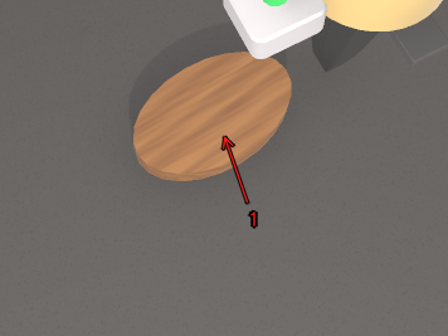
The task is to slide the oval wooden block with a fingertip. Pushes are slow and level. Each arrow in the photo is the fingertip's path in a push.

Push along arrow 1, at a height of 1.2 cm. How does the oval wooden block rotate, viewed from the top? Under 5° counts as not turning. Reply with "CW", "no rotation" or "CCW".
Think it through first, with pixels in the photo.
The push goes from (247, 202) to (224, 137).
In the photo, it goes mostly up.
The center of mass is at (212, 115).
The push's line passes through the center of mass.
Pushing up, through the center of mass, slides it with almost no turn.
Answer: no rotation
